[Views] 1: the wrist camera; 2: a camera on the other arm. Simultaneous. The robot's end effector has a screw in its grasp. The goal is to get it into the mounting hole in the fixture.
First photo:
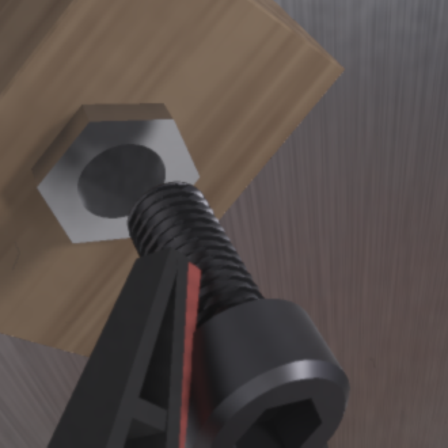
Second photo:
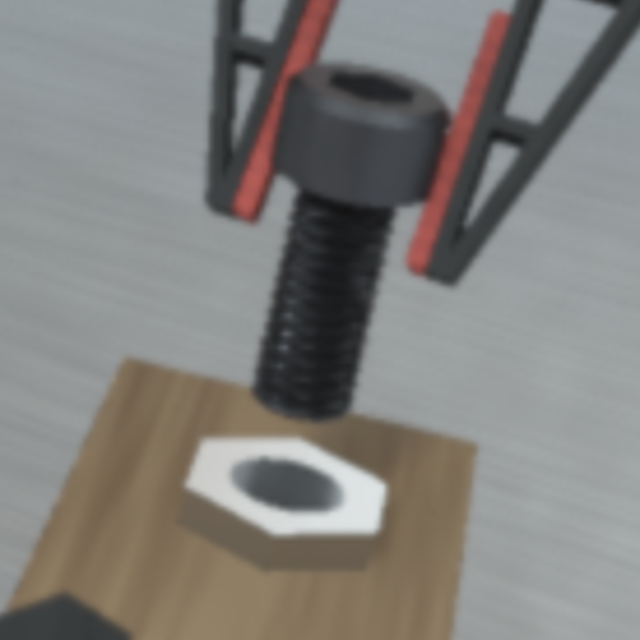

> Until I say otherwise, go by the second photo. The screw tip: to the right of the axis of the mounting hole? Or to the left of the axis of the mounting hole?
left

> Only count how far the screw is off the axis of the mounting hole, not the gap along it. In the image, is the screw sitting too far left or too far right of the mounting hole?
Left

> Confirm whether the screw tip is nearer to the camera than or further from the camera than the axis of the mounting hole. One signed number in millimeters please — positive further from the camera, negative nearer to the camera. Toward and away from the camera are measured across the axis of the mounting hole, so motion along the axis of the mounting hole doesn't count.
-3.2

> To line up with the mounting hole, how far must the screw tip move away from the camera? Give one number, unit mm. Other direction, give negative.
3.2

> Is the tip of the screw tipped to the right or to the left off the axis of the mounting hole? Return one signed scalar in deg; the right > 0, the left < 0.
1

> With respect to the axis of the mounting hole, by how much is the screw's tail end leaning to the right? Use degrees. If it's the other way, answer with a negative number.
-1

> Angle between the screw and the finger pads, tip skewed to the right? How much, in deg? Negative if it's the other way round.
1

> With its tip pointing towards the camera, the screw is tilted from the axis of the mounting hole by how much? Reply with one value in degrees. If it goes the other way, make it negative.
0
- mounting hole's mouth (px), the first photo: (122, 182)
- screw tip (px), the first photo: (166, 213)
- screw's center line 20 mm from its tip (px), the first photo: (228, 335)
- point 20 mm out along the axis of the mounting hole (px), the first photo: (169, 286)
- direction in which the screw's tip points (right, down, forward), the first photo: [-0.44, -0.48, 0.76]
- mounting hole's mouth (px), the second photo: (288, 485)
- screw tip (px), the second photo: (300, 401)
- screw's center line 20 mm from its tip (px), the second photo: (344, 207)
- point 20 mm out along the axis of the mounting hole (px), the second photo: (335, 298)
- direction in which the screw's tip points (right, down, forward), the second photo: [-0.23, 0.94, 0.26]
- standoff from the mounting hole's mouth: 10.3 mm
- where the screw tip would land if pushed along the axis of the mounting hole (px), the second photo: (276, 497)
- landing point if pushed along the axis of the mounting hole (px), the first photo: (142, 165)

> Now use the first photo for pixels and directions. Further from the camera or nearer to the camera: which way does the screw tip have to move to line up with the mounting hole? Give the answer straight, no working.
further

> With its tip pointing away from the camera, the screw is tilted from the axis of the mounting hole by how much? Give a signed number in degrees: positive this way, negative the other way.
-1

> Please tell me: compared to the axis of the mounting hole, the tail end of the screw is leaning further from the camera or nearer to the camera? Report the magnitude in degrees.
further, 1 deg
